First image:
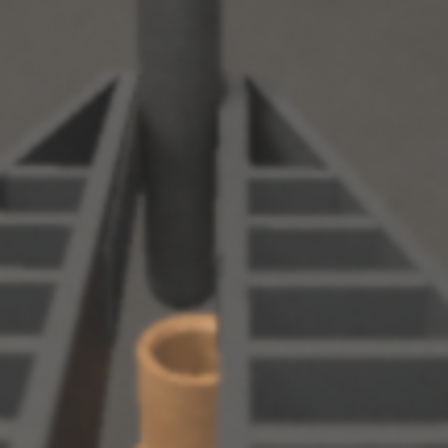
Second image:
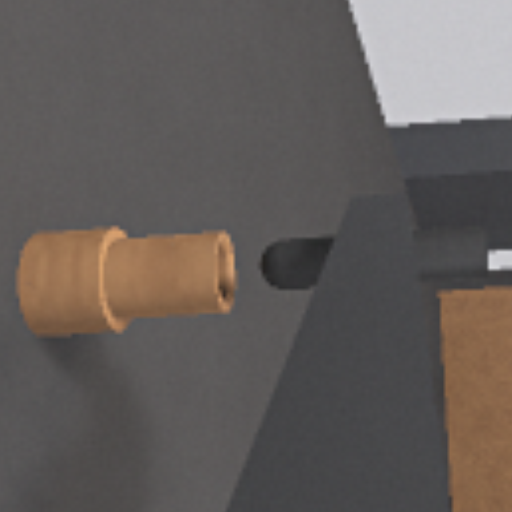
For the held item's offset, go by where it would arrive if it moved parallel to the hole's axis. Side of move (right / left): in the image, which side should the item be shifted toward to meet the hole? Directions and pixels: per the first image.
Right

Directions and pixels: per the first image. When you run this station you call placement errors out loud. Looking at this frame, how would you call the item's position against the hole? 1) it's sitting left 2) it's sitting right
1

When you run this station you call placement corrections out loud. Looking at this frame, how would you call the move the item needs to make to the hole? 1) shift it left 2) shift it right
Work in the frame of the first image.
2
